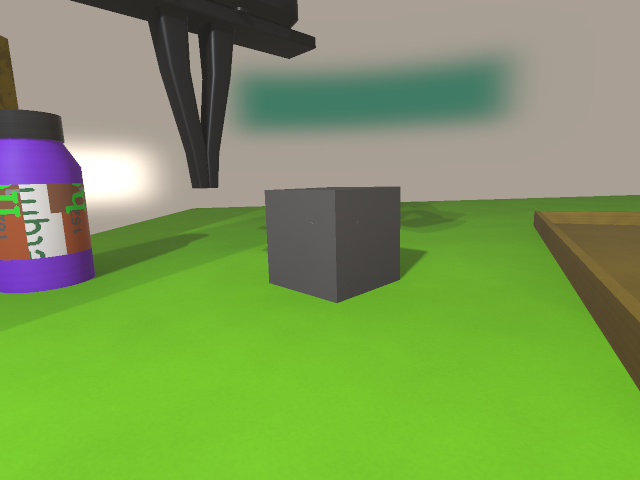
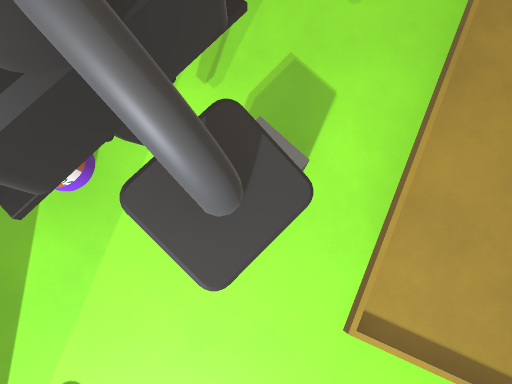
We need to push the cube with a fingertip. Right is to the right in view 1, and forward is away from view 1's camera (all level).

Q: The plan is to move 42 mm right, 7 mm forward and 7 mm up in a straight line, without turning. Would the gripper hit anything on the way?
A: No.
